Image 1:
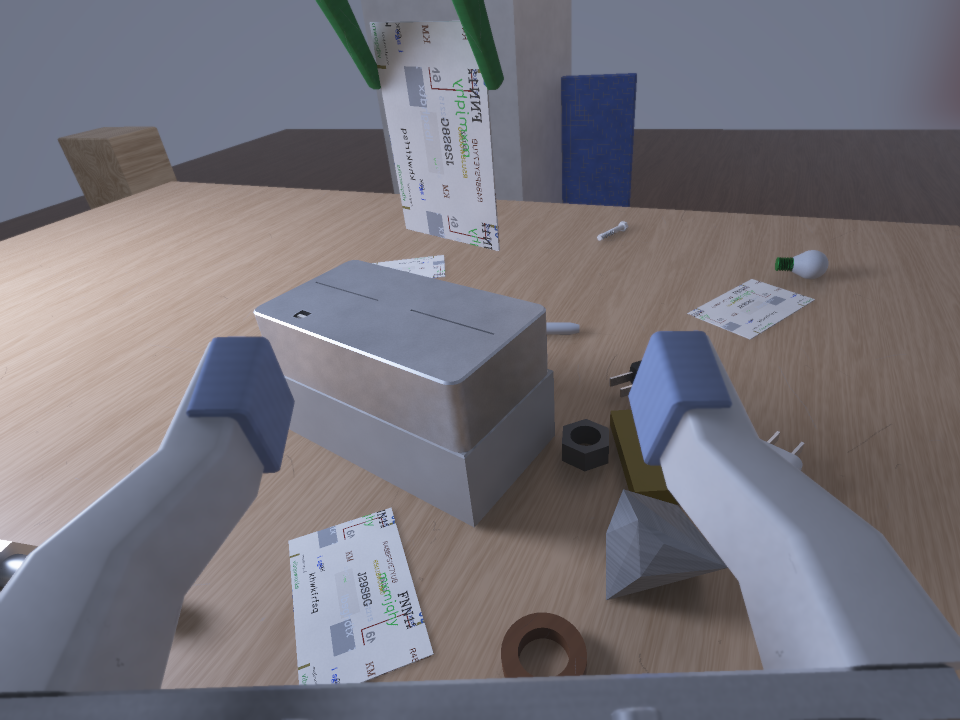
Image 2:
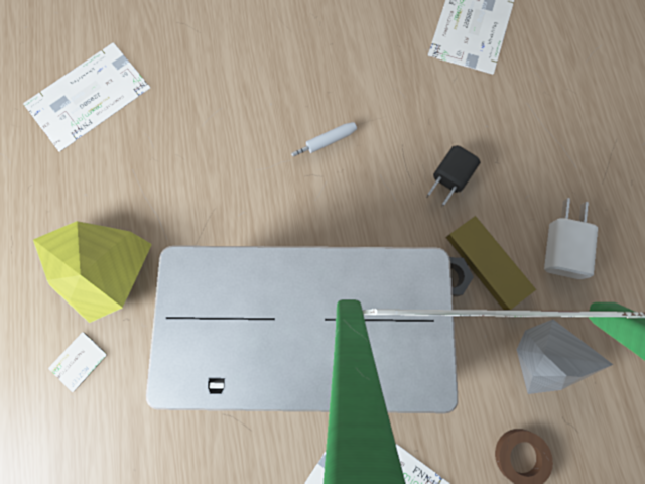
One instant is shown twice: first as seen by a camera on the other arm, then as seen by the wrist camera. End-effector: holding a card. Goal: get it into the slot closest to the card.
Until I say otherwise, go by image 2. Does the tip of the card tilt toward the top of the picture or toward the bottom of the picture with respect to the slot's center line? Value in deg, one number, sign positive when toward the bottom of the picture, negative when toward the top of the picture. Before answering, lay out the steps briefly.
Tip at (410, 313)
50 mm back along its center line: (453, 313)
If it were straight, that would be at (445, 303)
The difference has a component of 10.1 px toward the bottom of the picture
At about 3.71 px/mm, that's 10.1 / 3.71 = 2.7 mm
Its tail end leans asin(2.7 / 50) = 3° that way, so its tip points toward the top of the picture
So: -3
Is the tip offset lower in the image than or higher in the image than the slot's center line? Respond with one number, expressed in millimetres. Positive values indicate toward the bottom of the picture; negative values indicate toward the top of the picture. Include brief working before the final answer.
Tip at (410, 313), slot at (379, 319)
Gap along the axis ≈ 44.5 mm
Pushed straight in, it lands at (392, 318)
Its miss has a component of 1.1 px toward the top of the picture
Scale that way ≈ 2.06 px/mm
Offset = 1.1 / 2.06 = 0.5 mm
So: -0.5
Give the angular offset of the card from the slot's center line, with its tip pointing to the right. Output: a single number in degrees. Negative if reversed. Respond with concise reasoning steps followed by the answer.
Tip at (410, 313)
50 mm back along its center line: (453, 313)
If it were straight, that would be at (445, 303)
The difference has a component of 7.8 px to the right
At about 3.67 px/mm, that's 7.8 / 3.67 = 2.1 mm
Its tail end leans asin(2.1 / 50) = 2° that way, so its tip points to the left
So: -2
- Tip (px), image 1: (450, 239)
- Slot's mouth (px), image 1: (450, 321)
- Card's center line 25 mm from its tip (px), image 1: (443, 185)
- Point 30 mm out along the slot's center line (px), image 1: (442, 266)
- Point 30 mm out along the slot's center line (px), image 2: (387, 317)
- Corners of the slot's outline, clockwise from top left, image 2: (326, 318), (432, 319), (432, 321), (326, 320)
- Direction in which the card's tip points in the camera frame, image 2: [-0.03, 0.17, 0.98]
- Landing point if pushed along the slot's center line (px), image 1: (461, 323)
